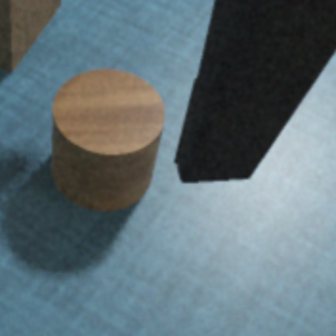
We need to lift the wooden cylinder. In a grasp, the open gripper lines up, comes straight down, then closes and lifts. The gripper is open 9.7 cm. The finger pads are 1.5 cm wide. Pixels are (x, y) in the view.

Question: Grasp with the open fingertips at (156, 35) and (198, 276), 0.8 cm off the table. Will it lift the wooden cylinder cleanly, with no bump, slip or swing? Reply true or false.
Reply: false
